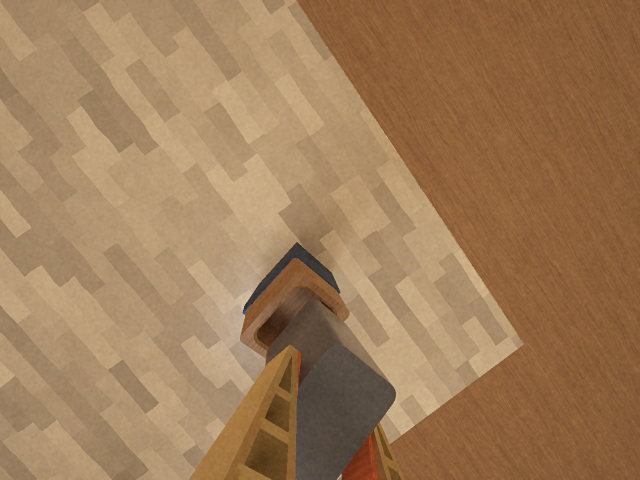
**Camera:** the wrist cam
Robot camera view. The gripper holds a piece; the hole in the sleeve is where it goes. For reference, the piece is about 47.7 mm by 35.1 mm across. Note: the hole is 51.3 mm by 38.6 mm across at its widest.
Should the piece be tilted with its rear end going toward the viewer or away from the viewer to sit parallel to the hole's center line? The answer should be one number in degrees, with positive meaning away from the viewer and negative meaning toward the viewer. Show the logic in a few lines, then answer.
Tip at (308,341)
50 mm back along its center line: (320,384)
If it were straight, that would be at (321,403)
The difference has a component of 16.6 px toward the viewer
At about 1.86 px/mm, that's 16.6 / 1.86 = 8.9 mm
Its rear end leans asin(8.9 / 50) = 10° that way, so its tip points away from the viewer
=> 10
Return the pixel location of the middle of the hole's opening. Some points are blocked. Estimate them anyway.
(296,326)
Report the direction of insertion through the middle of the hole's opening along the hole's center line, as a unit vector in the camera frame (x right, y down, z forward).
[-0.18, -0.17, 0.97]
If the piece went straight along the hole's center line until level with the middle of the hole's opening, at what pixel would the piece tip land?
(304,322)
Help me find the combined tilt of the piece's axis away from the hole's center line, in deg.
10
